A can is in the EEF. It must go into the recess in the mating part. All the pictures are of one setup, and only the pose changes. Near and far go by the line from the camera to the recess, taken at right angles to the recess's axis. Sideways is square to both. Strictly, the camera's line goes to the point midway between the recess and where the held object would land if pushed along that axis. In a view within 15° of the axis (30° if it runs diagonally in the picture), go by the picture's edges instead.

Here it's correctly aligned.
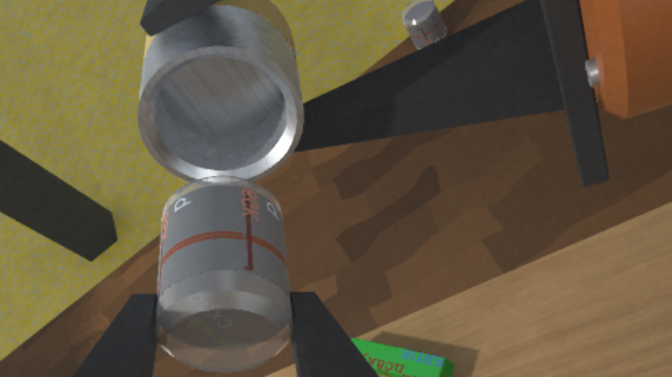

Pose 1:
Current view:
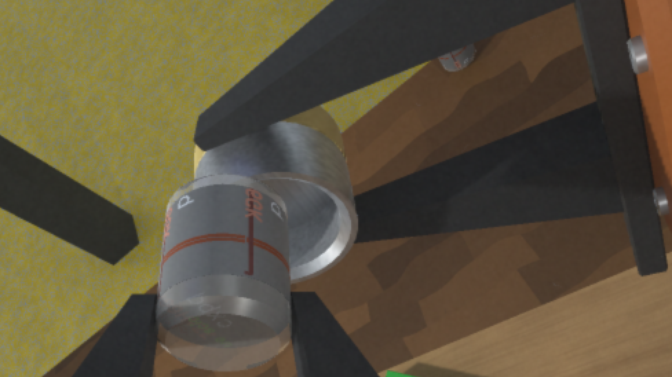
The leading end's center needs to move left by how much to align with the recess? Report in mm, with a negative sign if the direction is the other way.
-9.6
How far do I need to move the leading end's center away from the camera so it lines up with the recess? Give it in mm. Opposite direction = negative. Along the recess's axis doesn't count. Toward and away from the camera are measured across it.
16.5
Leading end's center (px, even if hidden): (227, 210)
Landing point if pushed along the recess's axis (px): (226, 182)
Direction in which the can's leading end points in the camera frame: [0.01, -0.84, 0.54]

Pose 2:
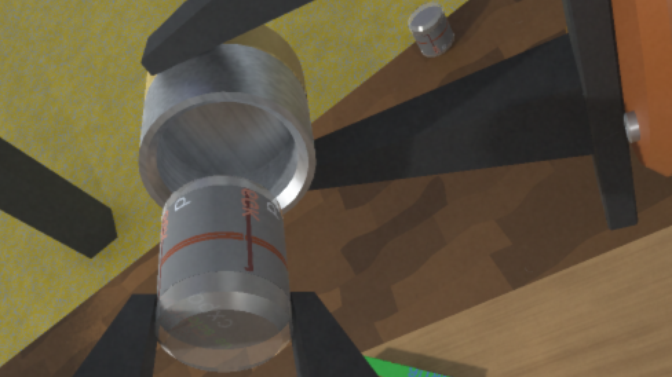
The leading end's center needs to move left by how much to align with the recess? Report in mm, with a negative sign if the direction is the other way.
-1.2
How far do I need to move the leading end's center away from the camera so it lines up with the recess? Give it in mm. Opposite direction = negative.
0.6
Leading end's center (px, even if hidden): (222, 213)
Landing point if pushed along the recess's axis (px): (221, 167)
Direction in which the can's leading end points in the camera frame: [-0.03, -0.82, 0.57]

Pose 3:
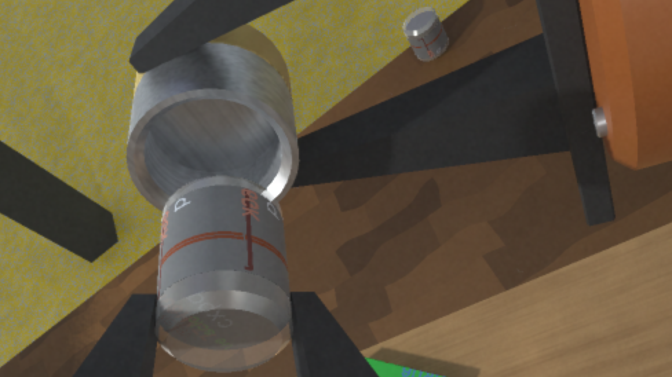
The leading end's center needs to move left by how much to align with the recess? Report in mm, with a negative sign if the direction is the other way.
1.8
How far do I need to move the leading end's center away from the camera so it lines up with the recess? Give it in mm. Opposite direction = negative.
2.2
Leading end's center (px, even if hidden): (222, 214)
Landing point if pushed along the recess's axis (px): (221, 157)
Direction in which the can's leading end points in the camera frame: [-0.03, -0.81, 0.58]

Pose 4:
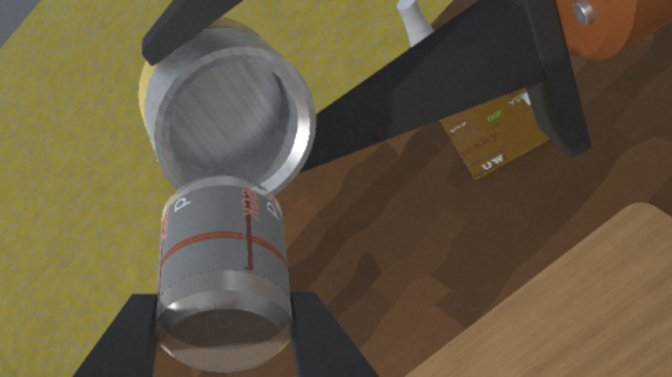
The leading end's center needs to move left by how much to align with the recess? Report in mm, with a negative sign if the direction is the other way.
-10.7
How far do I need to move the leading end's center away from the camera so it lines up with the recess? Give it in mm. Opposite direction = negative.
-1.4
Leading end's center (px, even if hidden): (222, 214)
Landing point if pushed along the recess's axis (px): (198, 165)
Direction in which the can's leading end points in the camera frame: [-0.03, -0.81, 0.58]

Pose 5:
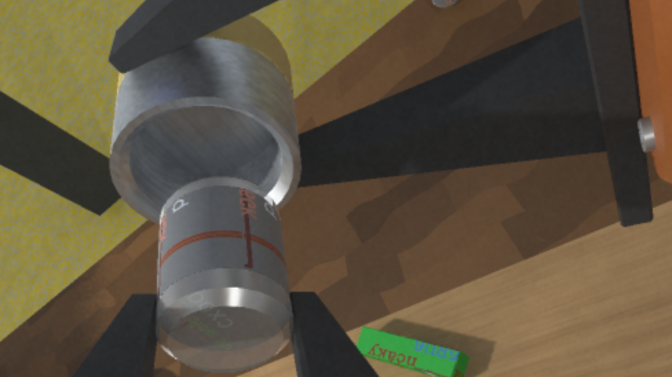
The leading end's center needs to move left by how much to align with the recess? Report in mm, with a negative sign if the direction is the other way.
2.6
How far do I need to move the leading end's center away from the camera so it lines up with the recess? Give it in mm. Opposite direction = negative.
-5.1
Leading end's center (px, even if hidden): (220, 216)
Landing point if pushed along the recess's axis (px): (219, 192)
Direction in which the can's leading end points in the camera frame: [-0.06, -0.80, 0.60]

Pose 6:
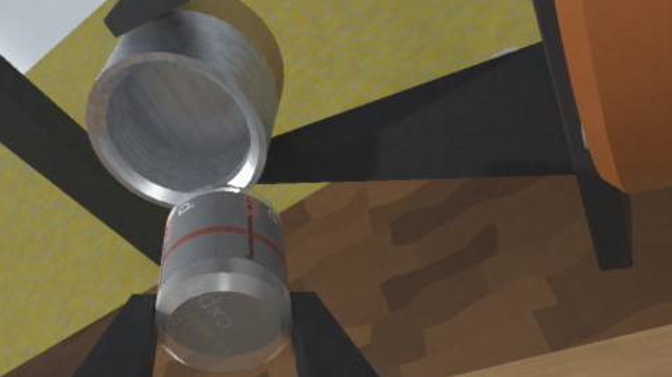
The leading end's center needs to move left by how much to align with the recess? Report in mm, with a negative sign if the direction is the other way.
14.8
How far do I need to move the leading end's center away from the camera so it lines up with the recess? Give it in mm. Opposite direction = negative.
-7.1
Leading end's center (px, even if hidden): (224, 229)
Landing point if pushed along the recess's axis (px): (235, 191)
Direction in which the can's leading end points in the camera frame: [-0.02, -0.69, 0.73]

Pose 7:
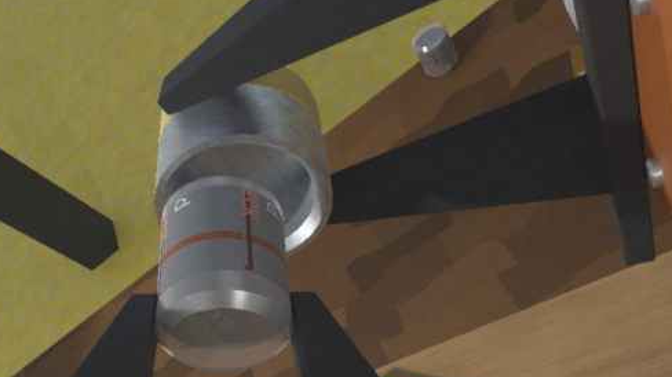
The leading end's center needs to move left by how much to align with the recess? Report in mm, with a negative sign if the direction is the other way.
-4.3
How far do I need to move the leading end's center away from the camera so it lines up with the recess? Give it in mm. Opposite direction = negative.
4.3
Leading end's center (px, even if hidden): (222, 215)
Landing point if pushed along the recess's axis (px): (222, 192)
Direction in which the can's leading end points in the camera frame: [-0.03, -0.81, 0.59]
